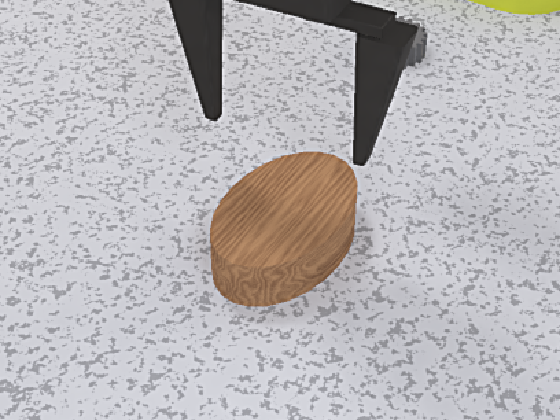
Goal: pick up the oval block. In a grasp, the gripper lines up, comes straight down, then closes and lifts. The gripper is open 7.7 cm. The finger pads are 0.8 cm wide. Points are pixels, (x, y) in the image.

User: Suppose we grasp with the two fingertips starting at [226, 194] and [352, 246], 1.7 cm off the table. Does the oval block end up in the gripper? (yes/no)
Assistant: yes
